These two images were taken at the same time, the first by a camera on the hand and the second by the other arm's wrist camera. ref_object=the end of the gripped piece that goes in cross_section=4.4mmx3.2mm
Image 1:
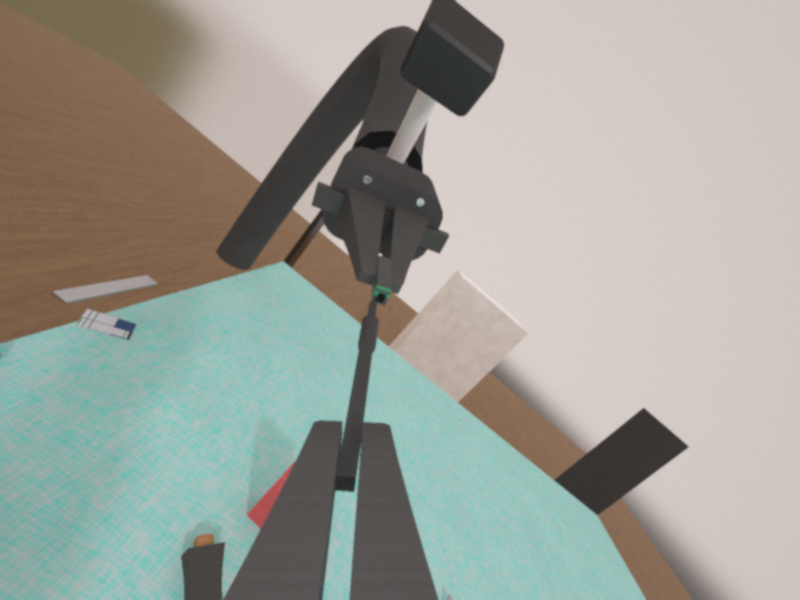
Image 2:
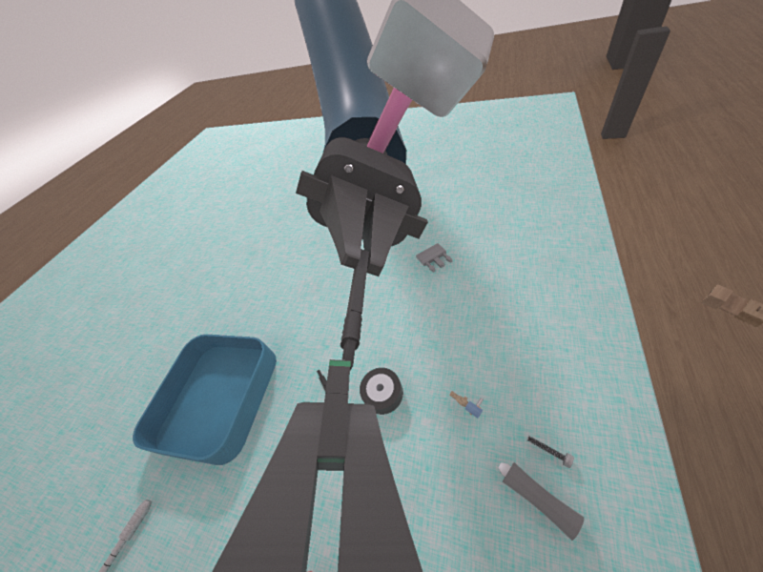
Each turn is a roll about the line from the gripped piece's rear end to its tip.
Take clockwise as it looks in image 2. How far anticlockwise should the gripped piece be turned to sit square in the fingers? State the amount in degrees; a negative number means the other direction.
0
